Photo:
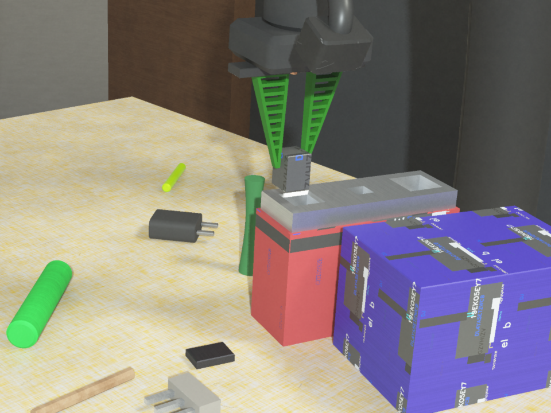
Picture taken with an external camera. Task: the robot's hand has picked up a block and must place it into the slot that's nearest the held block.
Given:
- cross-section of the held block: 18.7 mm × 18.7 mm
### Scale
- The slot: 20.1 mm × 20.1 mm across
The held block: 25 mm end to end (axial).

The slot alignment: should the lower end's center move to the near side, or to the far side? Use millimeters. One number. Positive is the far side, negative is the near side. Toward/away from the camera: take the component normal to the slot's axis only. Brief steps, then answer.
Lower end at x=290, y=186, slot at x=301, y=198
Gap along the axis ≈ 9.9 mm
Pushed straight in, it lands at x=289, y=200
Its miss has a component of 2.7 px to the near side
Scale that way ≈ 0.51 px/mm
Offset = 2.7 / 0.51 = 5.3 mm
So: +5.3
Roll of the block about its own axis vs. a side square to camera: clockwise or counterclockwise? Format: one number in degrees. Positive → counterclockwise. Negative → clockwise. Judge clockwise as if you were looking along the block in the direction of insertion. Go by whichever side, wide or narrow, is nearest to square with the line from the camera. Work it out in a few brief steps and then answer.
Across its lower end, its midline runs from x=279, y=188 to x=301, y=184
Square to the camera, that would run from x=277, y=185 to x=303, y=187
So it's rolled about 33° counterclockwise
So: +33
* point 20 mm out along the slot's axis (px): x=303, y=170
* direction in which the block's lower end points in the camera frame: [-0.06, 0.93, 0.36]
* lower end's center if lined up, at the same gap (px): x=302, y=184
